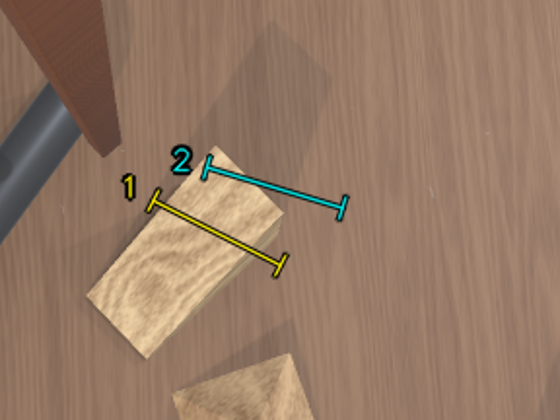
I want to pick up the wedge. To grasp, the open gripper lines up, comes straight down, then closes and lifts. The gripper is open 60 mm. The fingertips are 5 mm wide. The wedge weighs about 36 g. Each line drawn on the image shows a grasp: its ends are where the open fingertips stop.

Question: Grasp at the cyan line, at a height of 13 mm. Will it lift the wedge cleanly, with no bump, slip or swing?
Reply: No.
